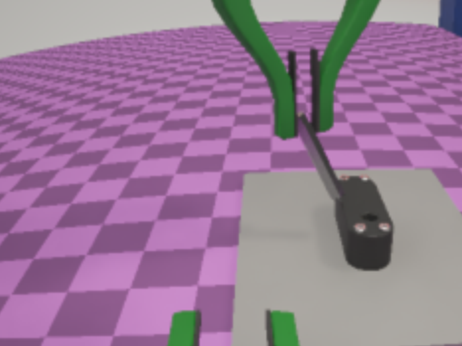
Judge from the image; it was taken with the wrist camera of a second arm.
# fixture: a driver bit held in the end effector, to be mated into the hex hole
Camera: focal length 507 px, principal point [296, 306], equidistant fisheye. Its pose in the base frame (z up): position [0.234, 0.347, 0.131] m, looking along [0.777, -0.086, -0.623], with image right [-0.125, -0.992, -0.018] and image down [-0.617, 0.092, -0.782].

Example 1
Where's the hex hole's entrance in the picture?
[370, 216]
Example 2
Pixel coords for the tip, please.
[338, 196]
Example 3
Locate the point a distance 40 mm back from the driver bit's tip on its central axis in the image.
[300, 121]
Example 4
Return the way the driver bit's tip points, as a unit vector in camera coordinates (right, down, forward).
[0.44, 0.71, 0.55]
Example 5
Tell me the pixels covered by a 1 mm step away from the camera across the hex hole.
1.1
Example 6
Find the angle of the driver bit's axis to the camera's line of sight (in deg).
65.2°
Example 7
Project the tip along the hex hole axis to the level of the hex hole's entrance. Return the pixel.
[337, 203]
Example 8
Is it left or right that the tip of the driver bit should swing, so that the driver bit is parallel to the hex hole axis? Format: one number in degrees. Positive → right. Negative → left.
-24.8
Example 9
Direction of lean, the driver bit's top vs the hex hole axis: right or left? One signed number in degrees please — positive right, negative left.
-24.8
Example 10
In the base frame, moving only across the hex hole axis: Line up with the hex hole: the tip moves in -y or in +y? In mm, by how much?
-y, 11.8 mm
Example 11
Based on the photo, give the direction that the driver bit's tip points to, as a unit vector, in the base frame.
[-0.06, -0.42, -0.91]
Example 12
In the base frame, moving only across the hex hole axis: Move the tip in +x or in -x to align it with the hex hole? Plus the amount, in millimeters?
-x, 14.6 mm
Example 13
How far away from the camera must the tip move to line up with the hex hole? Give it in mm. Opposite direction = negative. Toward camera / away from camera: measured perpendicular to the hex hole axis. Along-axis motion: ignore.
-11.3
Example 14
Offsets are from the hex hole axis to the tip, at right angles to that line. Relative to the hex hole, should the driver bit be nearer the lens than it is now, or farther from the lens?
Nearer
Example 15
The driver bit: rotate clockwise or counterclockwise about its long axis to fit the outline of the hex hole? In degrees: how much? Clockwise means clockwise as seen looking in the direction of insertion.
Can't tell exactly from this view: somewhere between 48.0° clockwise and 9.0° counterclockwise. A closer look or another angle would help.
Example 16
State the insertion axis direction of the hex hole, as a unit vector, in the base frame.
[0.00, 0.00, -1.00]
